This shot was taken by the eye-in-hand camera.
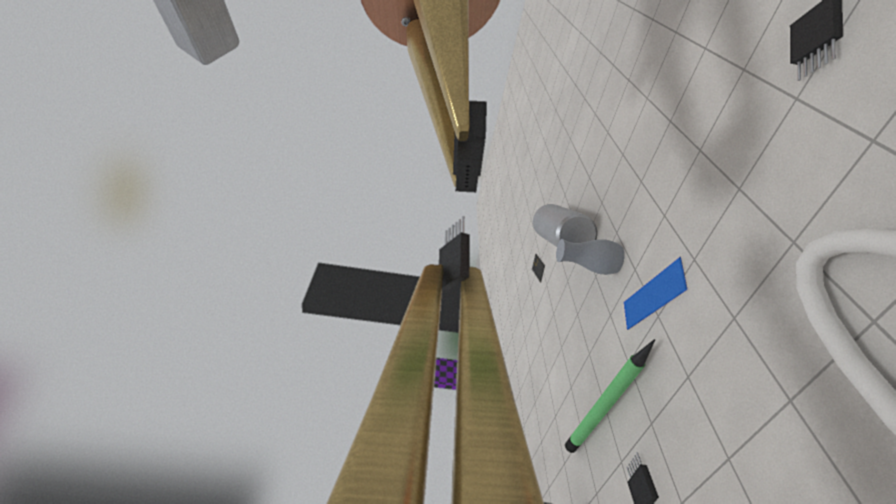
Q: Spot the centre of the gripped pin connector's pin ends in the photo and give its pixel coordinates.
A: (454, 223)
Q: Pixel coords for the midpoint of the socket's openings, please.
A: (467, 176)
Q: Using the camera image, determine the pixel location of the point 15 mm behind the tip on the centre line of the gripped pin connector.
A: (453, 262)
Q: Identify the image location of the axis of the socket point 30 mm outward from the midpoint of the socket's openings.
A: (463, 246)
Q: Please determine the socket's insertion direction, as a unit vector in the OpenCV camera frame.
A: [0.06, -0.89, 0.45]
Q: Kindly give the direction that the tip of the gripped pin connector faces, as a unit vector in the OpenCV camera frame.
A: [0.03, -0.92, 0.40]
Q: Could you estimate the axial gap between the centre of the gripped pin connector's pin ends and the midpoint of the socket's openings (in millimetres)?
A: 22.4
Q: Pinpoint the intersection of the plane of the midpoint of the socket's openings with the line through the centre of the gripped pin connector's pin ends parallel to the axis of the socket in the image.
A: (457, 172)
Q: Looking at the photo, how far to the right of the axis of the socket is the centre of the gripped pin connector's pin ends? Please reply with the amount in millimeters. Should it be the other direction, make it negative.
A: -3.7
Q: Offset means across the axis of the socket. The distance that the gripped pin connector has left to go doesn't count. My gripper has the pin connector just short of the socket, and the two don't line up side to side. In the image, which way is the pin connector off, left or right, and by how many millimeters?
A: Left, 3.7 mm
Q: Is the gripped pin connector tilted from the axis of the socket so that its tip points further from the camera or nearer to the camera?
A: nearer
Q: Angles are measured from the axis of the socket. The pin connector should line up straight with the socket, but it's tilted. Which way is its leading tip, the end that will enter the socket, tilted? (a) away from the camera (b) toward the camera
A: b
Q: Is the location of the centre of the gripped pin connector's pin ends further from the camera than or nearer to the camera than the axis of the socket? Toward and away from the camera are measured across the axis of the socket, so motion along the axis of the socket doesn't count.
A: nearer
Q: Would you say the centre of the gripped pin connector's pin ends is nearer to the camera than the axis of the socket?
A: yes
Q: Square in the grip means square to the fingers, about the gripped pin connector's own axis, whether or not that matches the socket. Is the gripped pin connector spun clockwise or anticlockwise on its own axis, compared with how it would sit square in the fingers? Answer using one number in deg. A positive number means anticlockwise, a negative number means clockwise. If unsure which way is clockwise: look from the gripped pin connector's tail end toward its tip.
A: -27
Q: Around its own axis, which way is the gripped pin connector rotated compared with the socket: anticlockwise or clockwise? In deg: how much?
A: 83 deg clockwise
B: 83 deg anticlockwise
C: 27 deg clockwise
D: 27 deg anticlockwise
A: C
